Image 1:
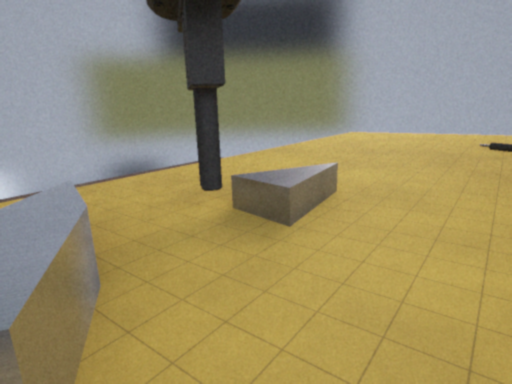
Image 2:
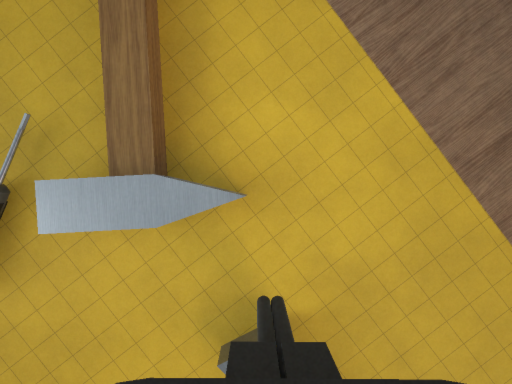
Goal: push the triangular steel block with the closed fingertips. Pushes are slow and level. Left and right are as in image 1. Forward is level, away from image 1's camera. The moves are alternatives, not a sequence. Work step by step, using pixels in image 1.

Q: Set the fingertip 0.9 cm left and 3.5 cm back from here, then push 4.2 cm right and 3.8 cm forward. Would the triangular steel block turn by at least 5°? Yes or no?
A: Center of mass: (288, 190)
Path: (181, 208) to (271, 185)
The line of the push goes through the center of mass.
That leaves almost no lever to turn it.
Answer: No

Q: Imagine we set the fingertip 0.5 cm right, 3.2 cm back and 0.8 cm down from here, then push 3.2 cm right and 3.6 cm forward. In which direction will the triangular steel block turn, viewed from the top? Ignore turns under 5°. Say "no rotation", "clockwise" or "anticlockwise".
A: Center of mass: (288, 190)
Path: (214, 219) to (277, 197)
The line of the push goes through the center of mass.
That leaves almost no lever to turn it.
Answer: no rotation

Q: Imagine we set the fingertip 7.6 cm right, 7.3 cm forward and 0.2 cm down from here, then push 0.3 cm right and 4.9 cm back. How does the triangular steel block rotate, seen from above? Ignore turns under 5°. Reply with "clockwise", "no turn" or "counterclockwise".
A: Center of mass: (288, 190)
Path: (321, 164) to (341, 178)
Looking along the push, its line passes 3.5 cm left of the center of mass.
Pushing on the left turns it clockwise.
Answer: clockwise

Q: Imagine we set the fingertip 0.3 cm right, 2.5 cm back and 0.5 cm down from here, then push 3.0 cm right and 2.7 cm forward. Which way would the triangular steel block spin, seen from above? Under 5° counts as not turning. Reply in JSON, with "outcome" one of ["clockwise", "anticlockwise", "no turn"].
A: Center of mass: (288, 190)
Path: (210, 210) to (270, 194)
The line of the push goes through the center of mass.
That leaves almost no lever to turn it.
Answer: {"outcome": "no turn"}
